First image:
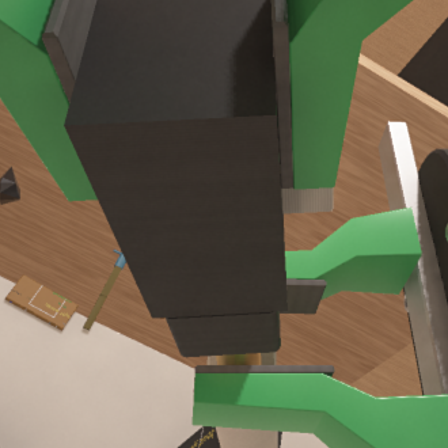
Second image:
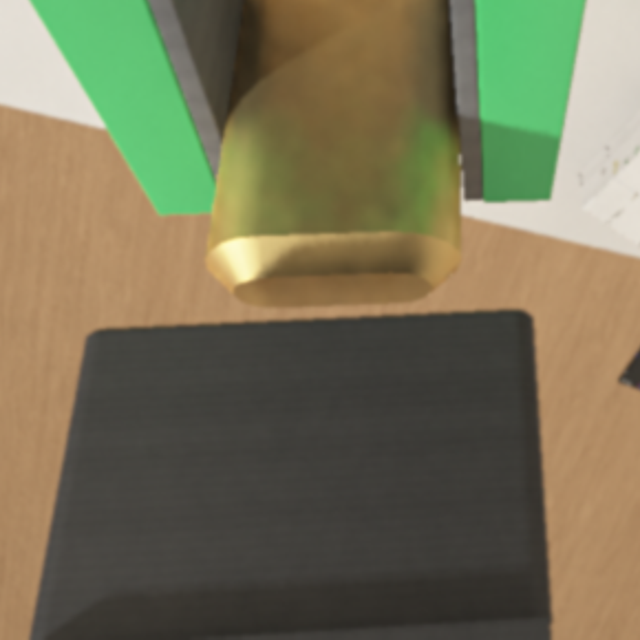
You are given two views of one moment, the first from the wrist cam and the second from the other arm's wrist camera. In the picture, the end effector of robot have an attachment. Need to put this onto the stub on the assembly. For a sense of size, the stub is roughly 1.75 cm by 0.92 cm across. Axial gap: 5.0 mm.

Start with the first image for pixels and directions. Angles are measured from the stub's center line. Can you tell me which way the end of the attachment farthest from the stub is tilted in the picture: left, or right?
Left

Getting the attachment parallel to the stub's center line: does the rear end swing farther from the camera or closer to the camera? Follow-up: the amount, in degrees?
0°

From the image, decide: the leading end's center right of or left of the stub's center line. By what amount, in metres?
0.0001 m left
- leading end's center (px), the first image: (231, 286)
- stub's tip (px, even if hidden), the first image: (233, 297)
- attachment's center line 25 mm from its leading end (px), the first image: (216, 213)
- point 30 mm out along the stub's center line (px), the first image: (223, 210)
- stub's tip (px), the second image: (333, 291)
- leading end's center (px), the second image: (331, 363)
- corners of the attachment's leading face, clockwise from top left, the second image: (79, 327), (534, 305), (528, 391), (168, 410)
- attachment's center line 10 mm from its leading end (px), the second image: (323, 529)
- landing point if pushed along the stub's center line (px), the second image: (336, 291)
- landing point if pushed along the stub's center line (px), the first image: (233, 298)
